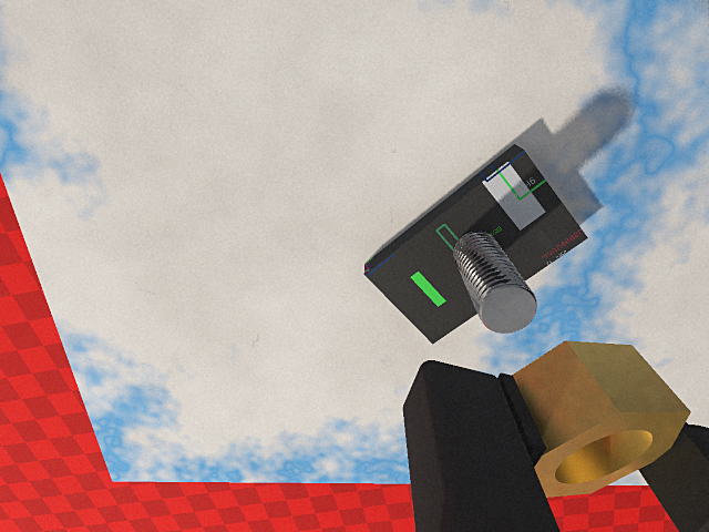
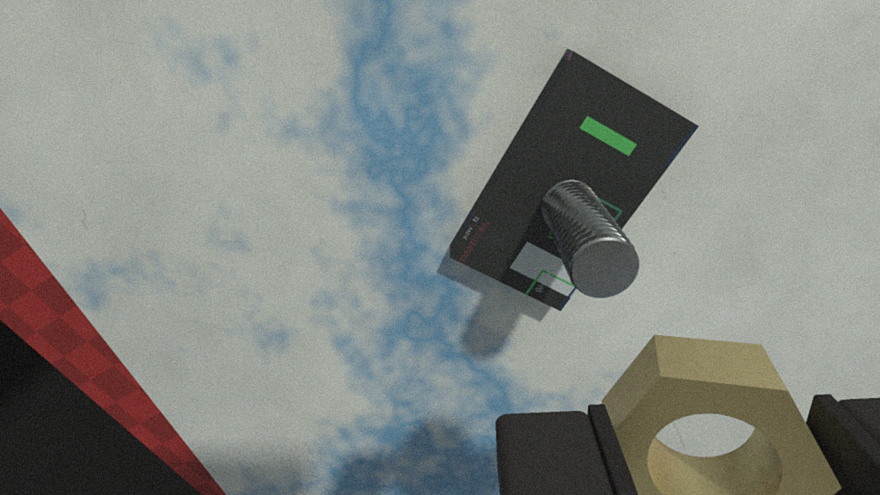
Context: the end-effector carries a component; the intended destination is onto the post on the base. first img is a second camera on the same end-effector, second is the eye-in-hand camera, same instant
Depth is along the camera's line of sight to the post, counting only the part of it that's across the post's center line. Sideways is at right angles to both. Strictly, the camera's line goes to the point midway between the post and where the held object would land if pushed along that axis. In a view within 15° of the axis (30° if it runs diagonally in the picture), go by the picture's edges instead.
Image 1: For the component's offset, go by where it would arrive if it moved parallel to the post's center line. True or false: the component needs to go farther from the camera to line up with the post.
True
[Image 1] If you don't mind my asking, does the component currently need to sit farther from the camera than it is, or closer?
farther
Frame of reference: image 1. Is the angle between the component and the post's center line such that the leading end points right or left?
left
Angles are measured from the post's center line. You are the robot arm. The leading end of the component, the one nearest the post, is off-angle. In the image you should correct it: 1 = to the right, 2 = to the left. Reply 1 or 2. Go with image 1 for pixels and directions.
1
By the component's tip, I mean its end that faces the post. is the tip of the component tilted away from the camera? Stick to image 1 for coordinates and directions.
no
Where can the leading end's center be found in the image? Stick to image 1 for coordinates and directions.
[557, 388]
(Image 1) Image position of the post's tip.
[508, 310]
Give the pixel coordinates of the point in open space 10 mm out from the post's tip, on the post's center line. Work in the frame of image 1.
[520, 331]
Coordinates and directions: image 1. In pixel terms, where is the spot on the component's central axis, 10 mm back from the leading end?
[589, 438]
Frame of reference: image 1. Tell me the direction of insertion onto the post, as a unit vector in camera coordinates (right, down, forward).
[0.02, -0.43, 0.90]
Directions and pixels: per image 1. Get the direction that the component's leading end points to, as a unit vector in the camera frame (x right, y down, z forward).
[-0.20, -0.63, 0.75]
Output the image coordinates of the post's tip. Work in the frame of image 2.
[604, 269]
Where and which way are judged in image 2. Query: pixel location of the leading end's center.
[698, 412]
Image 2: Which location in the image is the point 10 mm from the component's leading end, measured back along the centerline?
[708, 450]
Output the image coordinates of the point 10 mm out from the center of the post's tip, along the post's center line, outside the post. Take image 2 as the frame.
[617, 292]
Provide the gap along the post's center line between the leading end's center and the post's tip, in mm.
39 mm
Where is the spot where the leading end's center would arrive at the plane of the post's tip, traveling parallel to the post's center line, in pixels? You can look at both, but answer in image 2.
[625, 290]
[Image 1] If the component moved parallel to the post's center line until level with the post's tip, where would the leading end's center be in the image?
[499, 288]
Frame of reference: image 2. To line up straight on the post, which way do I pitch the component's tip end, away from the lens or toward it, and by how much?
Toward the lens, 17°
